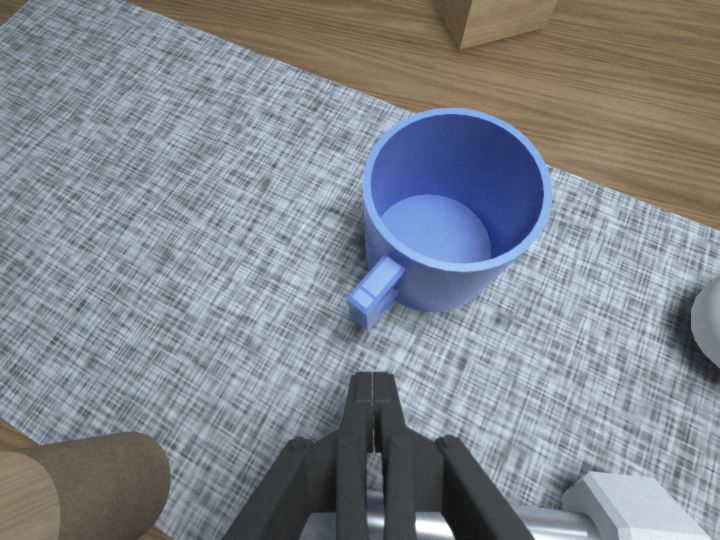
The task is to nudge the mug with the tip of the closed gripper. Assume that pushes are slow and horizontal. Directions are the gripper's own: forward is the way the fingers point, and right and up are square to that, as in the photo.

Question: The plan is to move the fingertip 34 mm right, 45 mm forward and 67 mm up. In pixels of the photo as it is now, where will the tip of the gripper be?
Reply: (438, 219)

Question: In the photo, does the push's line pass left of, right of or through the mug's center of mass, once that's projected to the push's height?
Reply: Through it

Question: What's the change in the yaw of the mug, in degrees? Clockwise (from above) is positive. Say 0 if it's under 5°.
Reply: 0
